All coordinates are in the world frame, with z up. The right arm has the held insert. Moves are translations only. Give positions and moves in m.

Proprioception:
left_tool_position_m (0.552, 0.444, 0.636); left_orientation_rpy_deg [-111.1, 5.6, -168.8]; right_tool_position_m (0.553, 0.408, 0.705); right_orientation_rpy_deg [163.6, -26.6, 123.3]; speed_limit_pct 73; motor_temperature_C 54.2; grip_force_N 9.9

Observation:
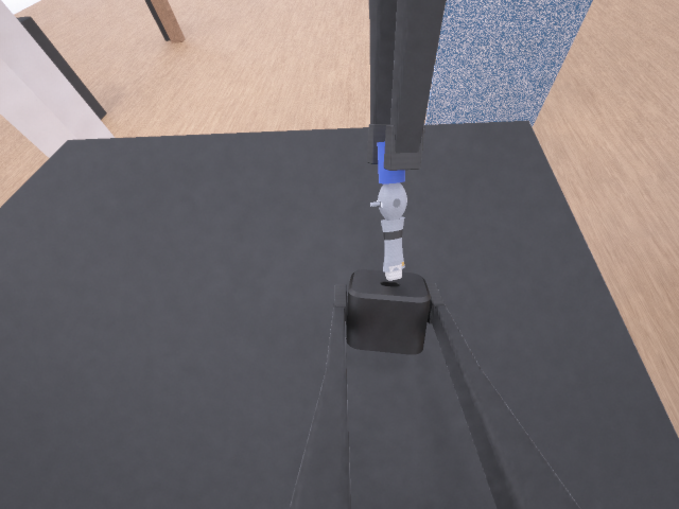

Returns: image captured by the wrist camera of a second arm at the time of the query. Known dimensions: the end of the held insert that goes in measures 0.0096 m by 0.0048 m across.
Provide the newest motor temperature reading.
54.2 C
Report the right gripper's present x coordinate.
0.553 m
